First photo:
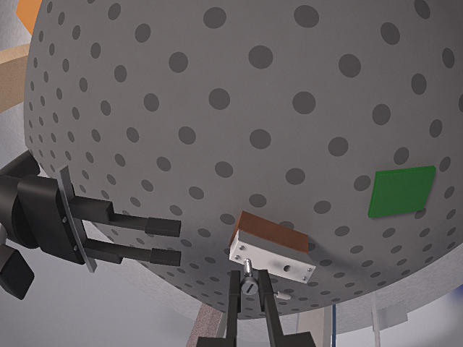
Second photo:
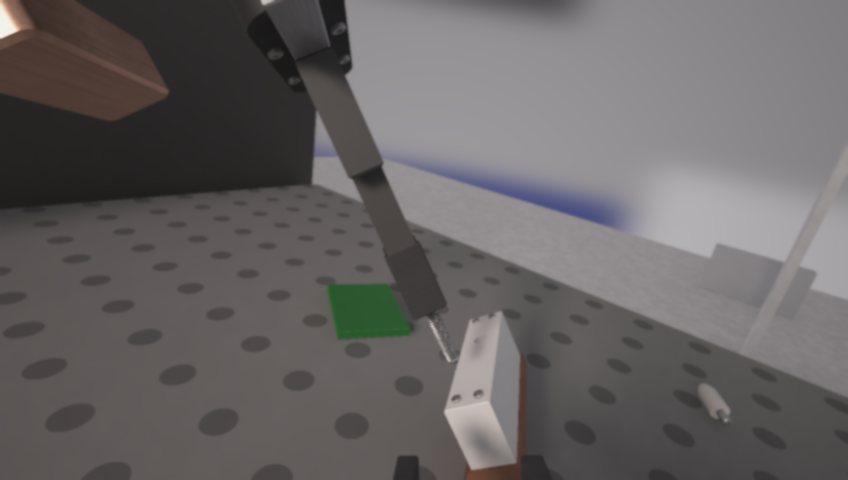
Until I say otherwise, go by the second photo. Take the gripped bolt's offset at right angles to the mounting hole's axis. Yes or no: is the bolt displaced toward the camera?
Yes

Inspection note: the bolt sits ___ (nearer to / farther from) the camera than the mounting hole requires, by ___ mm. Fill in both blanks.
Nearer to, 37.8 mm

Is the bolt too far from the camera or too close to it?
Too close to the camera, by 37.8 mm.

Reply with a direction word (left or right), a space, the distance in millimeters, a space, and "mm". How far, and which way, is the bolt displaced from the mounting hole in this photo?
left 15.6 mm
